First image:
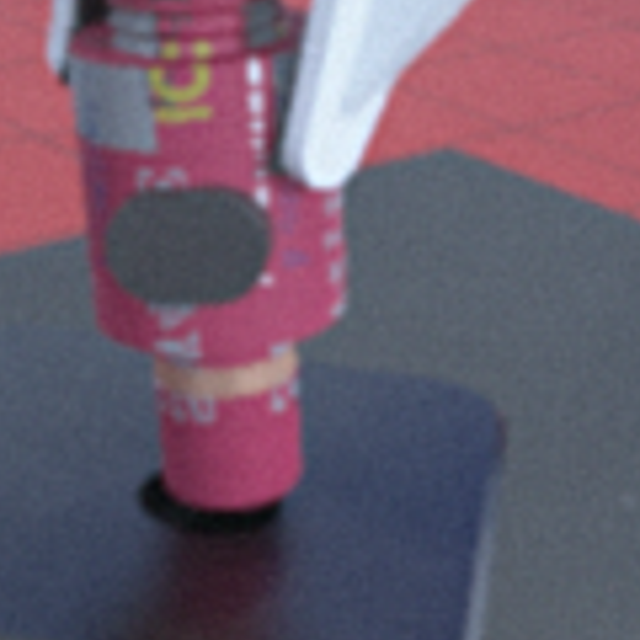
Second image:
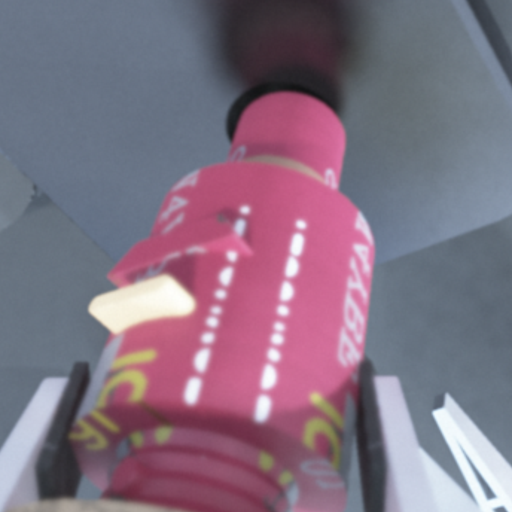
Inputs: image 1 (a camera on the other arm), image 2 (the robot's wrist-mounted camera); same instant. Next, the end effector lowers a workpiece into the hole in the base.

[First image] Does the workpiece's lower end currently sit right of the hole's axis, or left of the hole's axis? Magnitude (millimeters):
2.7 mm right
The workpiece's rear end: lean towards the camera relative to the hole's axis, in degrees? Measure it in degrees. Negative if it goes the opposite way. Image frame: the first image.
-2
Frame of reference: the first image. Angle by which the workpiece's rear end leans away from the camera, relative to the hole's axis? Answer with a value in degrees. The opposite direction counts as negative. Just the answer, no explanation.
+2
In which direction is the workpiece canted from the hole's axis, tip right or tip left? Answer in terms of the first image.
right
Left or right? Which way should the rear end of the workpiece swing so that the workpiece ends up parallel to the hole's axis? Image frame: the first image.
right
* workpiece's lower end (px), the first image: [232, 476]
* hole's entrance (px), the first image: [209, 498]
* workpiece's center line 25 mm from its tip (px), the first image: [218, 290]
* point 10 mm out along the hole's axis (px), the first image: [214, 428]
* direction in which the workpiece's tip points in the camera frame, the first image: [0.08, 0.89, 0.45]
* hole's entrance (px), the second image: [281, 128]
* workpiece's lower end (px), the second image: [292, 132]
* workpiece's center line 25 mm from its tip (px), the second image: [262, 252]
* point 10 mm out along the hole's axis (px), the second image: [278, 168]
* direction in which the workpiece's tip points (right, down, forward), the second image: [0.16, -0.62, 0.77]
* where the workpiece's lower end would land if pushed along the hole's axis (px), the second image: [293, 119]
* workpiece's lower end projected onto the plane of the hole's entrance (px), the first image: [231, 498]
